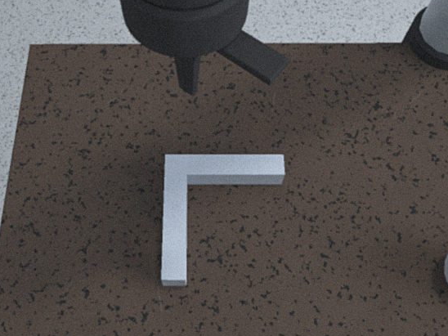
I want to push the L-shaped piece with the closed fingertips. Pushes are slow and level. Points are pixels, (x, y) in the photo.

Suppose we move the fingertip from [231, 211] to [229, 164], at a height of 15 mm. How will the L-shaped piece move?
It slides, and turns counterclockwise by about 10° (seen from above).

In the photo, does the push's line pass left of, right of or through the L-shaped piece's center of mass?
Right of it

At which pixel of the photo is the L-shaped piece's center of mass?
[201, 196]

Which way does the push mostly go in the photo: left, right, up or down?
up
